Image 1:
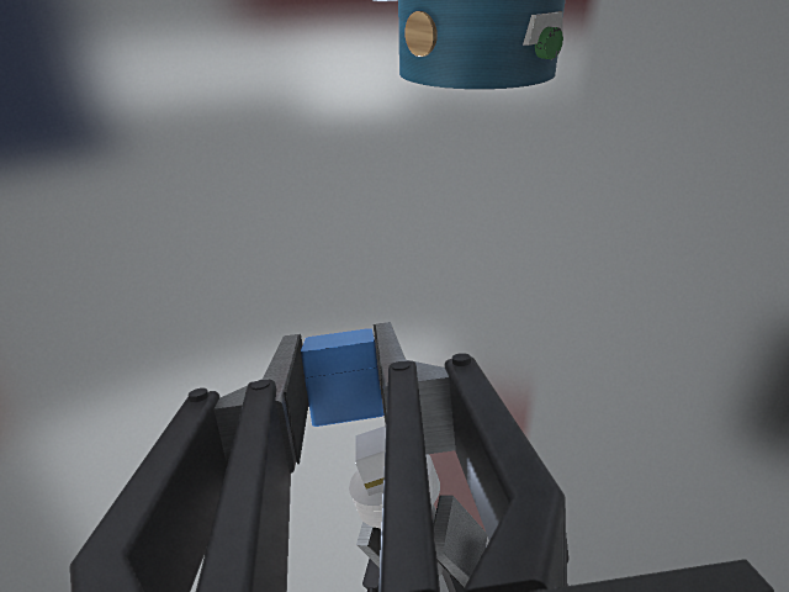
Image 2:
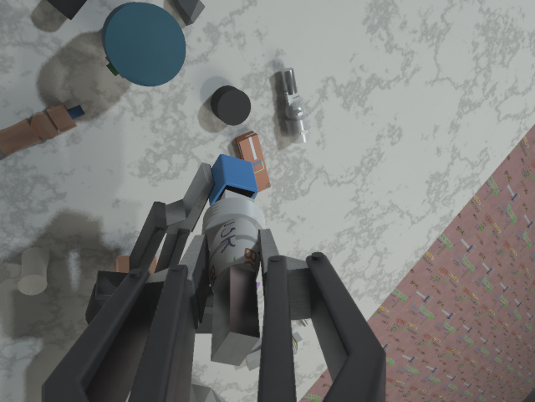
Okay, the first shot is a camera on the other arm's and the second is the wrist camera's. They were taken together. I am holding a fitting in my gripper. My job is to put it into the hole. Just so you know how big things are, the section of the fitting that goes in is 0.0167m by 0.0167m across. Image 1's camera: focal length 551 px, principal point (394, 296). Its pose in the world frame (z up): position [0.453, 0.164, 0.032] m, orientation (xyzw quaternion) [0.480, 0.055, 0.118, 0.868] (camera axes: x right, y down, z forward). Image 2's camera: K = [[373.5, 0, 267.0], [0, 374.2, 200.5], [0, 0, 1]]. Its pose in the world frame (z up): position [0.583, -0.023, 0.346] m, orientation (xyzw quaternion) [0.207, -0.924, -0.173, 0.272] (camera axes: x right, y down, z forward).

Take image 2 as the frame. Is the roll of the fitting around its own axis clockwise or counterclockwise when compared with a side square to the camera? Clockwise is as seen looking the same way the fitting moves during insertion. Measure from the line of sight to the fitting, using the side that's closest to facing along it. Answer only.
Clockwise
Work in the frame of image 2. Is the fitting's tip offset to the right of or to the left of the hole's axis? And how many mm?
Left, 0.5 mm
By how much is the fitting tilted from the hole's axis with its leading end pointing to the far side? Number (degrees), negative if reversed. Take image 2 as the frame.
14
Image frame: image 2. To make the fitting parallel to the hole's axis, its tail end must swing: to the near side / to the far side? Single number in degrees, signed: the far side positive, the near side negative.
14
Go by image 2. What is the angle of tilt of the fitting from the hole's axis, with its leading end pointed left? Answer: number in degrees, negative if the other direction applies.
-5
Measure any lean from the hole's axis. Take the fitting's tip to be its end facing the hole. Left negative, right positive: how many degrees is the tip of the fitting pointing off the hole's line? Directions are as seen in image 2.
5°
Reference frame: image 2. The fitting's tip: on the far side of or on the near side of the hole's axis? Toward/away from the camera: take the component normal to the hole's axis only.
Near side
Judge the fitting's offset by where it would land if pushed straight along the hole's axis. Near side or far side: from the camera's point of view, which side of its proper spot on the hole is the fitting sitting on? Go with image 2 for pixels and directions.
Near side
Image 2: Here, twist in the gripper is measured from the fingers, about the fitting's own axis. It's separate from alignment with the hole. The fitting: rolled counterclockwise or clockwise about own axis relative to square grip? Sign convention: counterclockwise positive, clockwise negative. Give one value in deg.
-28
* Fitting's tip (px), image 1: (376, 440)
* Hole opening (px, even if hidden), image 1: (348, 410)
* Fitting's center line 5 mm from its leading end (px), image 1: (381, 452)
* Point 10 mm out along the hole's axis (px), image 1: (352, 439)
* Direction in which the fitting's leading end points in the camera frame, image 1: [-0.32, -0.90, -0.29]
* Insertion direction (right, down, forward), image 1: [-0.13, -0.98, -0.13]
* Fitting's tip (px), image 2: (234, 205)
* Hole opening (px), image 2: (233, 198)
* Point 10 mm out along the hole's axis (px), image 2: (236, 211)
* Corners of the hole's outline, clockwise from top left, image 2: (226, 184), (255, 191), (240, 211), (212, 205)
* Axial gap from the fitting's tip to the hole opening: 16.1 mm
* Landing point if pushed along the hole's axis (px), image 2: (230, 183)
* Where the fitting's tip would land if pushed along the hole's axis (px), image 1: (370, 396)
